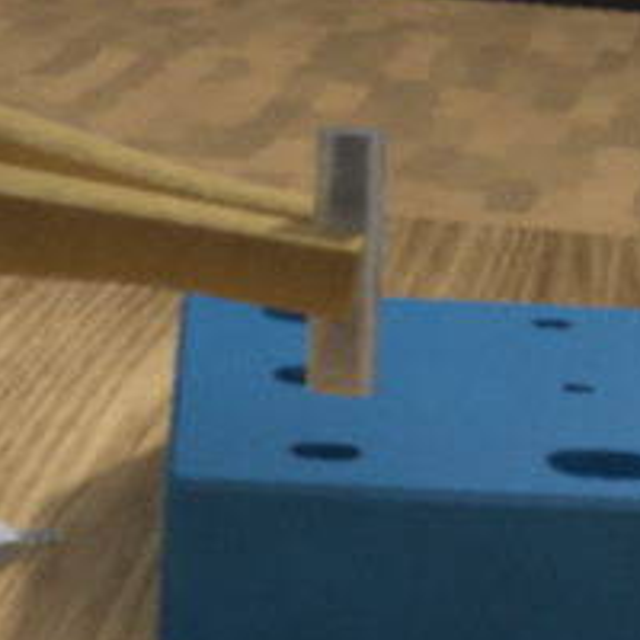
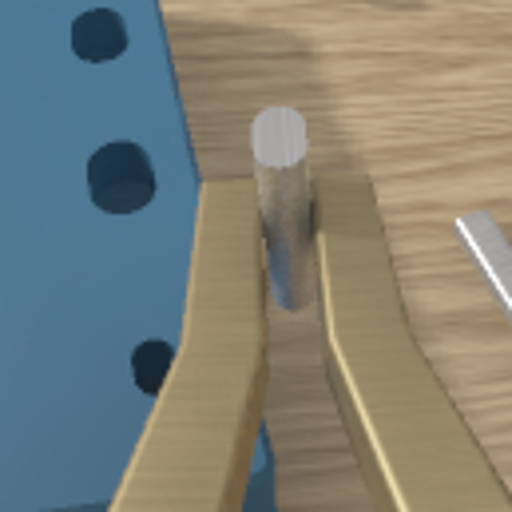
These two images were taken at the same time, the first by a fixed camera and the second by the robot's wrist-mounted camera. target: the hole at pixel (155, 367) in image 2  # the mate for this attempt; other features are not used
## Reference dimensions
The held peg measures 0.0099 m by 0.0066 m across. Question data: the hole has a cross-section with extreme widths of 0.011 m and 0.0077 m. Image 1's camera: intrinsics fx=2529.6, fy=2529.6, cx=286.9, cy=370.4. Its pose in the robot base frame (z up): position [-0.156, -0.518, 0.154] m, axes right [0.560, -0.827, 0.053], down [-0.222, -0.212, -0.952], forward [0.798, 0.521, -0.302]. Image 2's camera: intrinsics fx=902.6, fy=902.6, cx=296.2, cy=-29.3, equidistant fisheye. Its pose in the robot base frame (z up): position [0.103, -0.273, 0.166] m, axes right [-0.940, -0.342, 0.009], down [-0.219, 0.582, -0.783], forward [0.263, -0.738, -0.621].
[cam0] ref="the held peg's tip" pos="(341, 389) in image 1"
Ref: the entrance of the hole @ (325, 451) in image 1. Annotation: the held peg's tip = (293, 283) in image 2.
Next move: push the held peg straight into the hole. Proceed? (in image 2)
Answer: Not yet. Swing the held peg's upper end 3° right, pivoting on its tip. Twist it 12° counterclockwise, as seen from its upper end. Move the held peg 23.5 mm left and 3.2 mm closer to the camera. Then guide it straight in.
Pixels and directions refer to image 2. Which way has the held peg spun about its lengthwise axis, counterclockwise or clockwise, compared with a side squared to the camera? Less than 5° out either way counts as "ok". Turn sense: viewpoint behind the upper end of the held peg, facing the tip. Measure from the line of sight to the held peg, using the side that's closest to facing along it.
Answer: ok
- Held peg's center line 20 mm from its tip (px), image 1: (348, 248)
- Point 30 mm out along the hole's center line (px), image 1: (337, 257)
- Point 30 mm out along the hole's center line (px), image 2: (131, 272)
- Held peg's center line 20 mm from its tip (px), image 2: (286, 210)
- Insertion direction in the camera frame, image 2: [-0.01, 0.78, 0.62]
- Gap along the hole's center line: 17.5 mm
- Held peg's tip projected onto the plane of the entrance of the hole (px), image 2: (293, 336)
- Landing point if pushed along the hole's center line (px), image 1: (334, 508)
